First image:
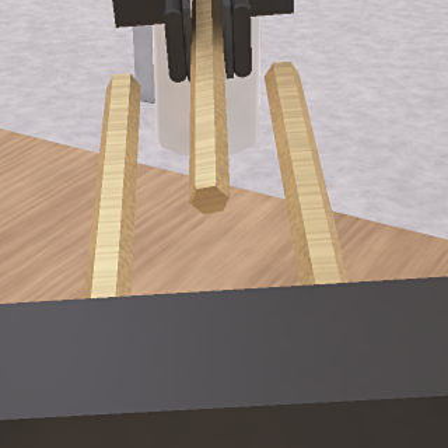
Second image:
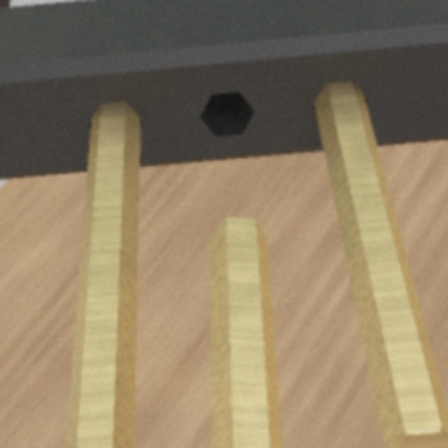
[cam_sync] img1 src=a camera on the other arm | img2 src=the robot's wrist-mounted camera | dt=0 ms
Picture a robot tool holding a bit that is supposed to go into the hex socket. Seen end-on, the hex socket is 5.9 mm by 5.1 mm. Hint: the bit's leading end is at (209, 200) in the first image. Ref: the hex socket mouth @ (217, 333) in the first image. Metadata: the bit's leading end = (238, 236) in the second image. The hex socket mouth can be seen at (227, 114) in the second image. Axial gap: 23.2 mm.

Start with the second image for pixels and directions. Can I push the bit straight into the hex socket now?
Not yet. Turn the bit 9° counterclockwise, as seen from its tail end. Then push it straight in.
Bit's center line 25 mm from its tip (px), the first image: (207, 97)
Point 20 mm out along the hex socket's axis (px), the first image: (210, 215)
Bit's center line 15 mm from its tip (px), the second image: (242, 338)
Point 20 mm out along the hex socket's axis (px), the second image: (236, 217)
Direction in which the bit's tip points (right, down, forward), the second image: [0.02, -0.65, 0.76]
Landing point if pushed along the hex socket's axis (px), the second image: (227, 114)
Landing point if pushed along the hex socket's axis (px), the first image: (217, 333)
